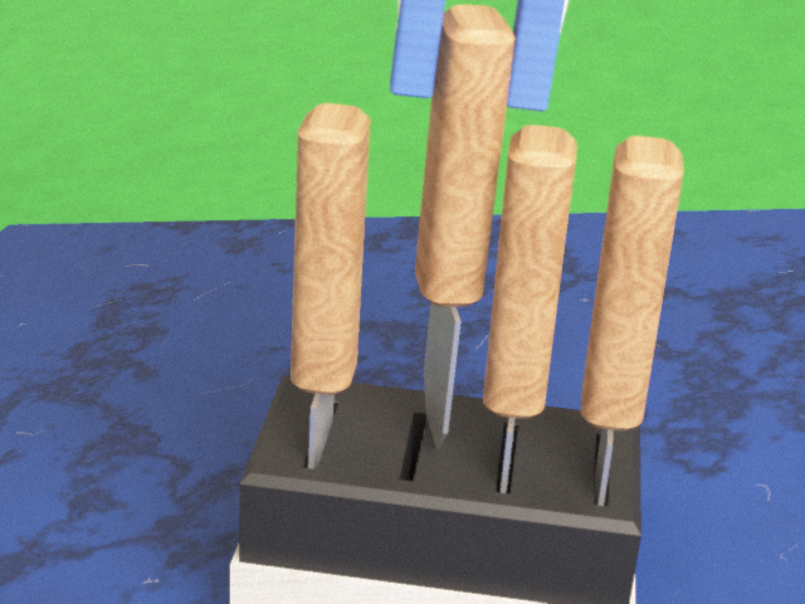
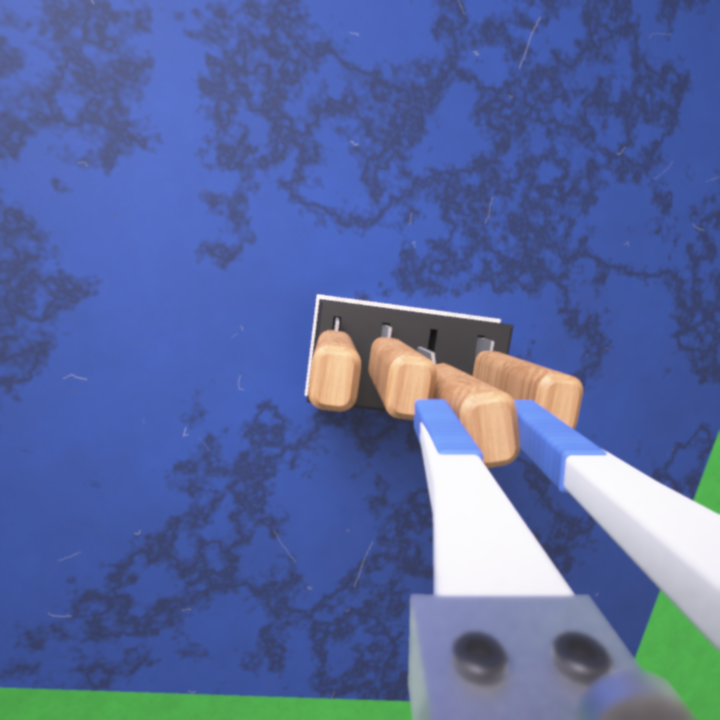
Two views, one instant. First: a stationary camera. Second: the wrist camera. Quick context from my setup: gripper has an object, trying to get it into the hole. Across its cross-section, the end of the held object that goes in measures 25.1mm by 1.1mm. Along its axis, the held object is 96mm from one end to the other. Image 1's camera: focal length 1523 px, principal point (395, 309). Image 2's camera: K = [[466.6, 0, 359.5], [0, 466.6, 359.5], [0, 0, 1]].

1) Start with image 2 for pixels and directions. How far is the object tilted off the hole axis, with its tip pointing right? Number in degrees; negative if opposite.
1
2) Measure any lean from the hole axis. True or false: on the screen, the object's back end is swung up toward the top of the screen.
True
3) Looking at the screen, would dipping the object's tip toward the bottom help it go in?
No
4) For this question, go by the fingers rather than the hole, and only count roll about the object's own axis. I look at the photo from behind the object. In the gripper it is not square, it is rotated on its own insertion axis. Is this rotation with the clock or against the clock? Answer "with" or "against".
against
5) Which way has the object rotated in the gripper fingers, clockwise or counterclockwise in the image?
Counterclockwise
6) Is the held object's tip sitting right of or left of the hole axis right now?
Left
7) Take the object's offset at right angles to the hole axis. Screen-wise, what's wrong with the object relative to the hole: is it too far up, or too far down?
It's too far down on the screen.
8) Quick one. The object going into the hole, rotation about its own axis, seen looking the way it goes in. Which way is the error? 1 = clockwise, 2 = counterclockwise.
2
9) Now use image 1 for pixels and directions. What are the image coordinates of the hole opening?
(414, 444)
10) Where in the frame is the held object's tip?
(432, 429)
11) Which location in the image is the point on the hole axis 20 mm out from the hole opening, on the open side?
(420, 366)
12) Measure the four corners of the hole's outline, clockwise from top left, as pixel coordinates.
(414, 411), (427, 412), (413, 480), (399, 479)
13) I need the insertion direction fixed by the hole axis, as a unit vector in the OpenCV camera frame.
[-0.06, 0.87, 0.48]
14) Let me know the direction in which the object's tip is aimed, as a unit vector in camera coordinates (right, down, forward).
[-0.08, 0.86, 0.51]
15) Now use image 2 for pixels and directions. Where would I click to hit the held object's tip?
(420, 374)
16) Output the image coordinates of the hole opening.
(429, 361)
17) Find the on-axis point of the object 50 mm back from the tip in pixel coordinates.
(446, 395)
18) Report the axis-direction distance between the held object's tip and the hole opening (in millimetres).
0.4 mm
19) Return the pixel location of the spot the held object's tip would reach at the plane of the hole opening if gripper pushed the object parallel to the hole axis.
(419, 374)
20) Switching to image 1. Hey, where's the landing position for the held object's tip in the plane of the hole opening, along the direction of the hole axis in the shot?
(432, 431)
